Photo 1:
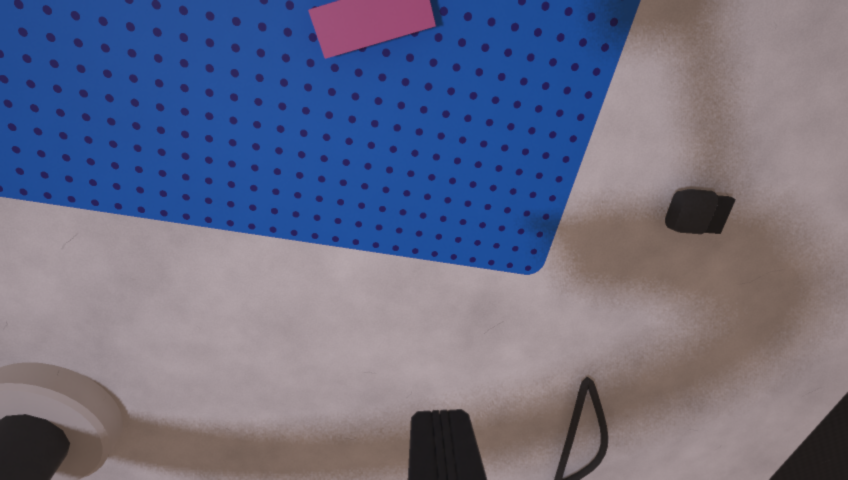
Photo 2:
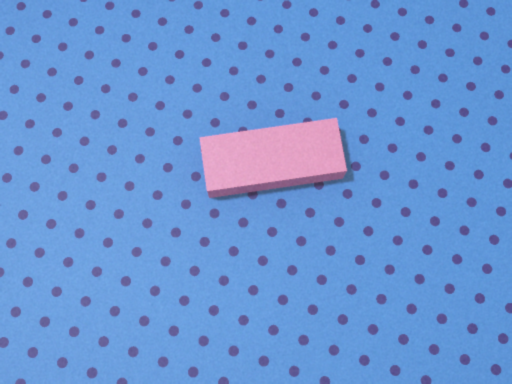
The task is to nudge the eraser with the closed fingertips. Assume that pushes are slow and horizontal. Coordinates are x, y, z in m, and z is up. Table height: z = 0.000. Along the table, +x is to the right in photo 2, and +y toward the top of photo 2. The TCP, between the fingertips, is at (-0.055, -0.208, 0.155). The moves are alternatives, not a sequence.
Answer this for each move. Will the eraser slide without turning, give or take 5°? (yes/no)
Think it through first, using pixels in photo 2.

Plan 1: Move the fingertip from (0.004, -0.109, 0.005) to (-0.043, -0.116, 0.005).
Center of mass: (272, 158)
Path: (446, 137) to (323, 155)
Looking along the push, its line passes 0.001 m left of the center of mass.
That leaves almost no lever to turn it.
Answer: yes

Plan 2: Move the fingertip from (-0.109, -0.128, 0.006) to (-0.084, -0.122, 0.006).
Center of mass: (272, 158)
Path: (151, 184) to (218, 169)
The line of the push goes through the center of mass.
That leaves almost no lever to turn it.
Answer: yes

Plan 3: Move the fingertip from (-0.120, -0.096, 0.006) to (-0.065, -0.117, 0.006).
Center of mass: (272, 158)
Path: (123, 104) to (267, 154)
The line of the push goes through the center of mass.
The fingertip meets that side 53° from head-on, so it slides along it, and the force ends up right of the center of mass.
That turns it counterclockwise.
Answer: no

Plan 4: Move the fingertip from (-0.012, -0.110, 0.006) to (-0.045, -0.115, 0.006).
Center of mass: (272, 158)
Path: (406, 138) to (319, 150)
The line of the push goes through the center of mass.
That leaves almost no lever to turn it.
Answer: yes

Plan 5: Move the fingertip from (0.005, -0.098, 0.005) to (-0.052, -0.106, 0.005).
Center of mass: (272, 158)
Path: (448, 108) to (302, 129)
Looking along the push, its line passes 0.010 m right of the center of mass.
Pushing on the right turns it counterclockwise.
Answer: no

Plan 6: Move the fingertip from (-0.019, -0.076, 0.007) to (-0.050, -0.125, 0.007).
Center of mass: (272, 158)
Path: (385, 54) to (308, 175)
Looking along the push, its line passes 0.015 m left of the center of mass.
Pushing on the left turns it clockwise.
Answer: no
